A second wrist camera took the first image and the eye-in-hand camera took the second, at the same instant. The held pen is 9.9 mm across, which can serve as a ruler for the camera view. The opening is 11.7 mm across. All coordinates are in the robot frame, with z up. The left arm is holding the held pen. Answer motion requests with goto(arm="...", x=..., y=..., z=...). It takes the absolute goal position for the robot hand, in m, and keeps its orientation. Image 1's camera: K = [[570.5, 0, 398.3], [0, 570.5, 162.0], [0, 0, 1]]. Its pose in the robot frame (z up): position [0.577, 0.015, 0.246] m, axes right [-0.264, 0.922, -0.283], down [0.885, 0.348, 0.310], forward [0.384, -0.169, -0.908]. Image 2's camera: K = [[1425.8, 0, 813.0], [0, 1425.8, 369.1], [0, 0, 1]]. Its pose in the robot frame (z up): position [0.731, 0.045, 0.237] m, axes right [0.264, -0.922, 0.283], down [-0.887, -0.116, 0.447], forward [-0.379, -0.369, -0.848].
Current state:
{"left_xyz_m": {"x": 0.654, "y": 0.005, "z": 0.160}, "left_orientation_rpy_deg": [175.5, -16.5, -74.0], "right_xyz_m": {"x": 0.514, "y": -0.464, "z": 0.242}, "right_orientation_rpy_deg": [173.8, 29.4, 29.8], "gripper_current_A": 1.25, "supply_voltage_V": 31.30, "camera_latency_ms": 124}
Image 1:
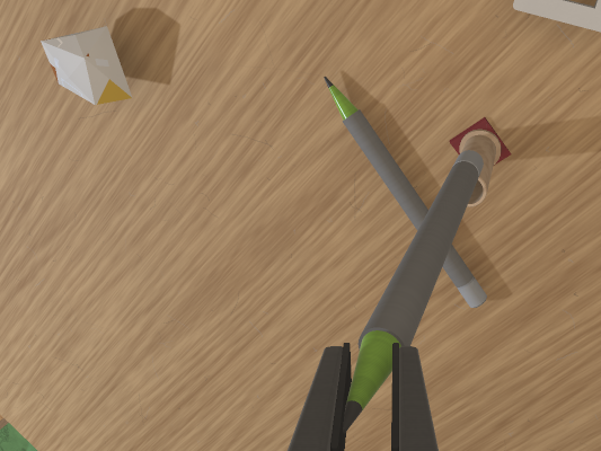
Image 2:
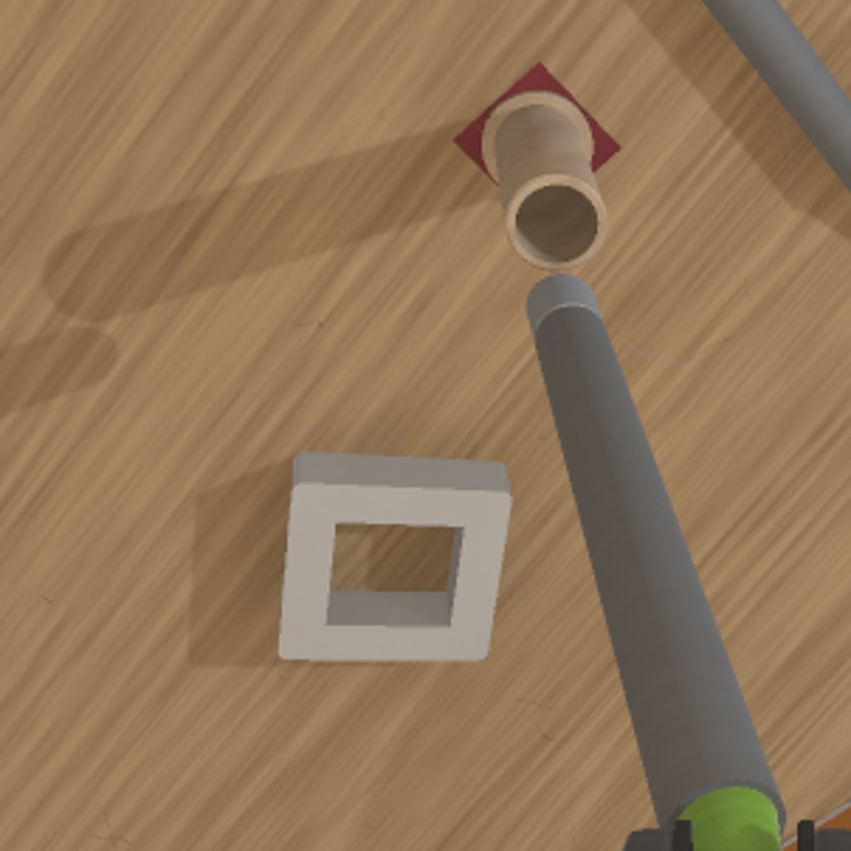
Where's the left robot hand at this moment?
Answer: {"x": 0.654, "y": 0.005, "z": 0.160}
